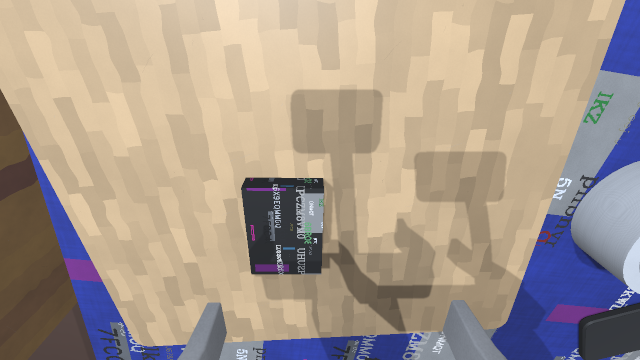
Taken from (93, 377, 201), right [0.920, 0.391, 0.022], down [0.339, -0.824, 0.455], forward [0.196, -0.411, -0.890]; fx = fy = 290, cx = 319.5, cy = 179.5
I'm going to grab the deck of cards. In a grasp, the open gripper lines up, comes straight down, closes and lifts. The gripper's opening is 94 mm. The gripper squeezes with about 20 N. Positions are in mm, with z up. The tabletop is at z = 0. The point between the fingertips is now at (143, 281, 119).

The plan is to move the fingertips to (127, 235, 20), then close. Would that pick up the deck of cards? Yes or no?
No
